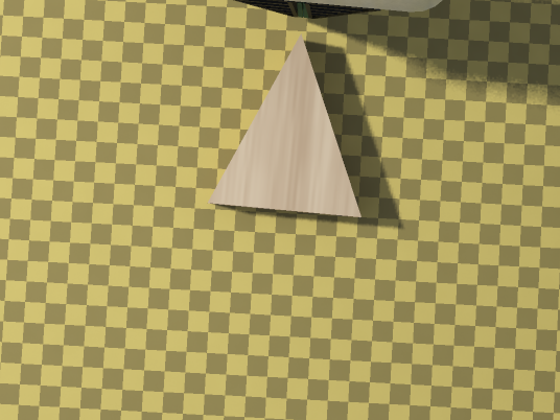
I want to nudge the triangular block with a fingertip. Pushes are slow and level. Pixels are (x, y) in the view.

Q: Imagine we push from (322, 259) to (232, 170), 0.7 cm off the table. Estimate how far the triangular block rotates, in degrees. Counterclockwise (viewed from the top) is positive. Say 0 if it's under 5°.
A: -21
